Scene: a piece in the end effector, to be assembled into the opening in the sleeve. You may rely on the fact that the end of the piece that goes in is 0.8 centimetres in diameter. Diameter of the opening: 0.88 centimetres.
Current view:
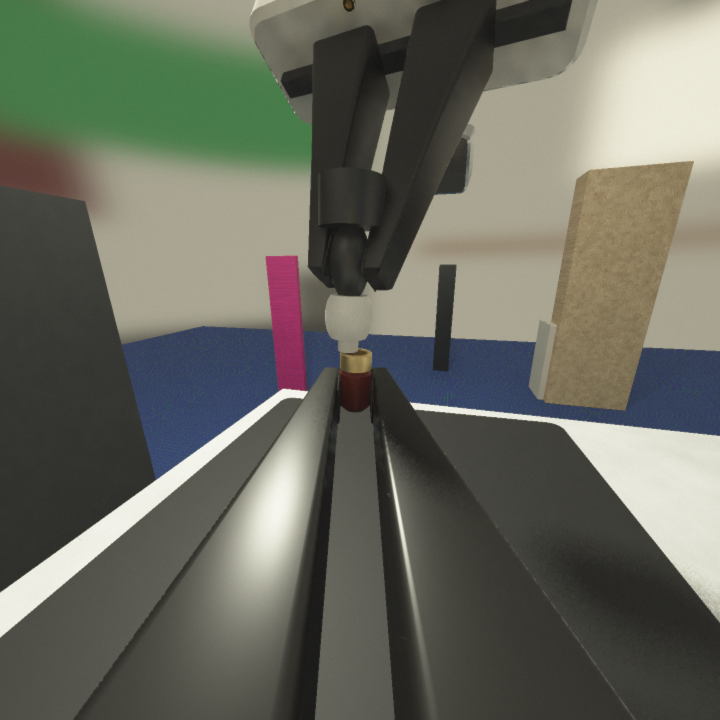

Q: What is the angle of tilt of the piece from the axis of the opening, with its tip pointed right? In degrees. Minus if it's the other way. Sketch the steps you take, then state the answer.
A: Tip at (348, 350)
50 mm back along its center line: (351, 210)
If it were straight, that would be at (350, 210)
The difference has a component of 1.6 px right
At about 2.91 px/mm, that's 1.6 / 2.91 = 0.5 mm
Its rear end leans asin(0.5 / 50) = 1° that way, so its tip points left
Answer: -1

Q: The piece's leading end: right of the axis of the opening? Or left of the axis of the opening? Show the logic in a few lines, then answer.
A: Tip at (348, 350), opening at (356, 352)
Gap along the axis ≈ 0.2 mm
Pushed straight in, it lands at (348, 350)
Its miss has a component of 8.3 px left
Scale that way ≈ 2.54 px/mm
Offset = 8.3 / 2.54 = 3.3 mm
Answer: Left
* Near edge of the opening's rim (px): (356, 355)
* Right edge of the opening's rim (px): (367, 352)
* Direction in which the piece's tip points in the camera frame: [-0.04, 0.95, 0.31]
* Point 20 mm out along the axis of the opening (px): (357, 300)
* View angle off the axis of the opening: 74 degrees
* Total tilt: 1 degree
